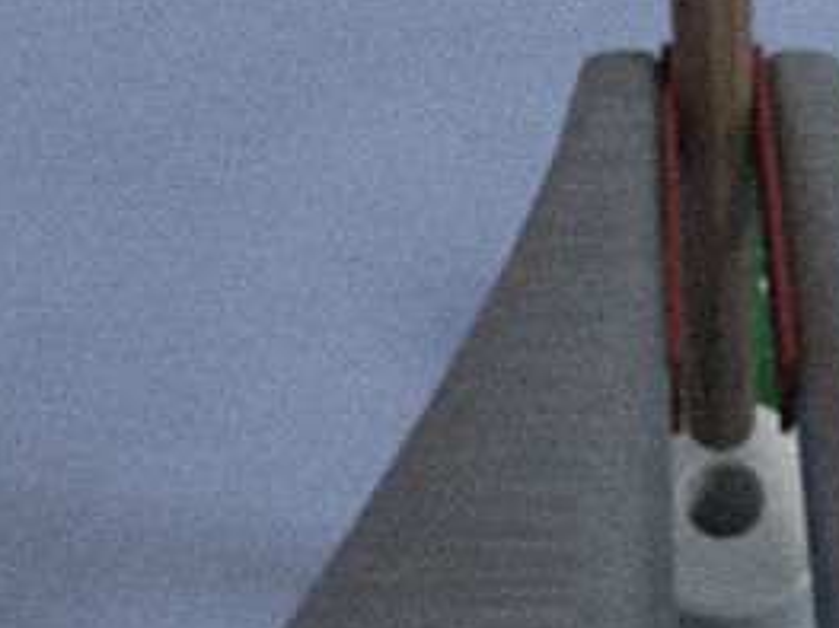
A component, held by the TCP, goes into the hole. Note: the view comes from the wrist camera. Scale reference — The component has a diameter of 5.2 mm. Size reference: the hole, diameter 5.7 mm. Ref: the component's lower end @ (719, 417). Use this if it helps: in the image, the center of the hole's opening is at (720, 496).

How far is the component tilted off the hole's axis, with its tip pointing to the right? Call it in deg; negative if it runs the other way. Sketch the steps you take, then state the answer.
Tip at (719, 417)
30 mm back along its center line: (713, 90)
If it were straight, that would be at (729, 86)
The difference has a component of 15.9 px to the left
At about 15.55 px/mm, that's 15.9 / 15.55 = 1.0 mm
Its top leans asin(1.0 / 30) = 2° that way, so its tip points to the right
=> 2
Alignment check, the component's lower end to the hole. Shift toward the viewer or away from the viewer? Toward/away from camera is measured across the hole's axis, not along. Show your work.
Tip at (719, 417), hole at (720, 496)
Gap along the axis ≈ 6.1 mm
Pushed straight in, it lands at (718, 477)
Its miss has a component of 18.5 px away from the viewer
Scale that way ≈ 13.12 px/mm
Offset = 18.5 / 13.12 = 1.4 mm
=> toward
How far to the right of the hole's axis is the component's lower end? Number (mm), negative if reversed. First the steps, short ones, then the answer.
Tip at (719, 417), hole at (720, 496)
Gap along the axis ≈ 6.1 mm
Pushed straight in, it lands at (718, 477)
Its miss has a component of 2.8 px to the left
Scale that way ≈ 13.83 px/mm
Offset = 2.8 / 13.83 = 0.2 mm
=> -0.2
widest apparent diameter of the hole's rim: 79 px
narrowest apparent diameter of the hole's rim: 74 px
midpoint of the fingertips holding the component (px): (711, 77)
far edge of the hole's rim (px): (721, 459)
